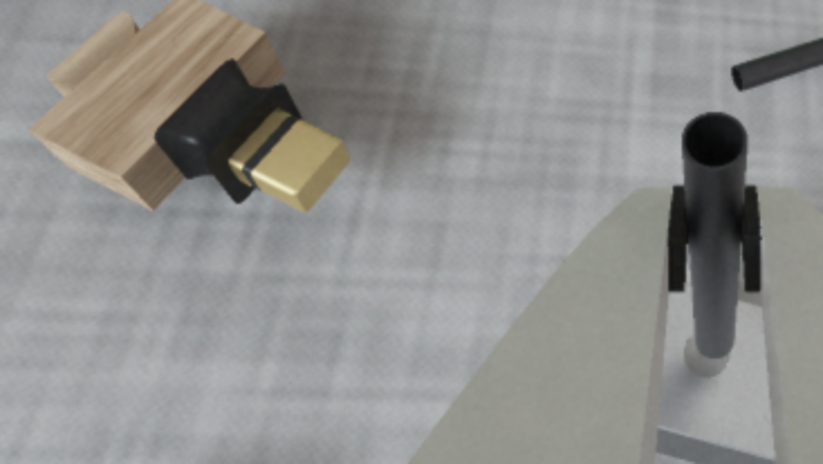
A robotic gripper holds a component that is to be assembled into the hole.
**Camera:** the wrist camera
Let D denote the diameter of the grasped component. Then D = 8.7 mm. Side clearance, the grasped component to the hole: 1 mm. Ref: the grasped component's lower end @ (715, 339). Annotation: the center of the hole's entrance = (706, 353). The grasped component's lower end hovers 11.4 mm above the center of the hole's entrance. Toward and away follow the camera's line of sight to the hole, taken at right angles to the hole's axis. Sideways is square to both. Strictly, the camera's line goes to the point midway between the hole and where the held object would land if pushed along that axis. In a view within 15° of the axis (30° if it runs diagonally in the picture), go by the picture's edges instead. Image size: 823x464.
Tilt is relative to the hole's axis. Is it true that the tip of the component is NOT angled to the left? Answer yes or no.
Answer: yes
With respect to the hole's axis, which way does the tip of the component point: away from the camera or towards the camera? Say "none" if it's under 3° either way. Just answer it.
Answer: away
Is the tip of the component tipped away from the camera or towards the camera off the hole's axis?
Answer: away
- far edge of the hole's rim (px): (716, 332)
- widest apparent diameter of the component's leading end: 40 px
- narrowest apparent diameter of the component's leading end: 39 px
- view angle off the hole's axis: 17°
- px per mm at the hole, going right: 4.4
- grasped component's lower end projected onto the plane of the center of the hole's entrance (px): (708, 353)
